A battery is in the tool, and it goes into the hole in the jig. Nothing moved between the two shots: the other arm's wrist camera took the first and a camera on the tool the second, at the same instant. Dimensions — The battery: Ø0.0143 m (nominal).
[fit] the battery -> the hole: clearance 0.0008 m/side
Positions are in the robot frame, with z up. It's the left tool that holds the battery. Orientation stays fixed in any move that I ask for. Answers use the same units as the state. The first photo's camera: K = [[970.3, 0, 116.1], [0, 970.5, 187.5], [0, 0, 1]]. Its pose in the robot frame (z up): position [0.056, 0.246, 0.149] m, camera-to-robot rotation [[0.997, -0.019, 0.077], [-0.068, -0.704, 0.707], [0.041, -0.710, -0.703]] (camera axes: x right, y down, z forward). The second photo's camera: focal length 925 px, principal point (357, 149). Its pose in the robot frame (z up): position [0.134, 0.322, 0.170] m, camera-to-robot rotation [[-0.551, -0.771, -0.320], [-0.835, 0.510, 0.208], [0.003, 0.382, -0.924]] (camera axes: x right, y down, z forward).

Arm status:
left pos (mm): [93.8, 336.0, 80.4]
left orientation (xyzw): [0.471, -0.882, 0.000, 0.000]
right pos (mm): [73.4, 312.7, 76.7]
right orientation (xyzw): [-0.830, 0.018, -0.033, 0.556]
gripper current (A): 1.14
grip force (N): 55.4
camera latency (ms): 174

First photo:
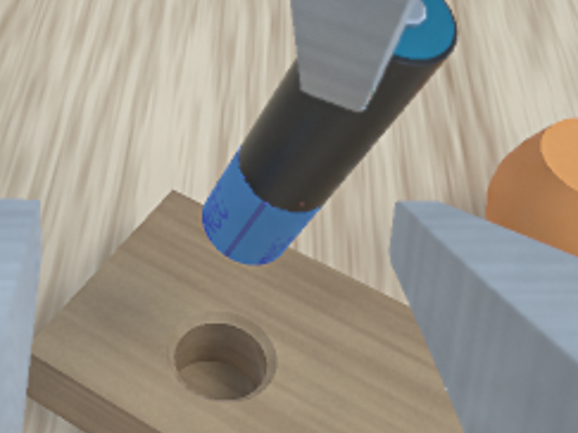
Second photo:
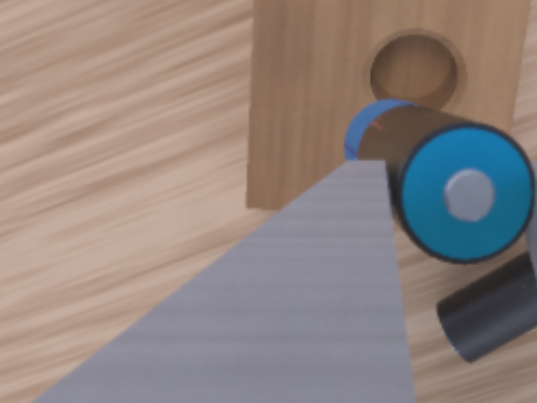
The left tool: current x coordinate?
93.8
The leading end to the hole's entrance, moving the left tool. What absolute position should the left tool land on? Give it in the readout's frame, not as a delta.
[92.4, 330.7, 53.8]
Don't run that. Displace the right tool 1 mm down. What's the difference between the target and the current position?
[0.0, 0.0, -1.0]
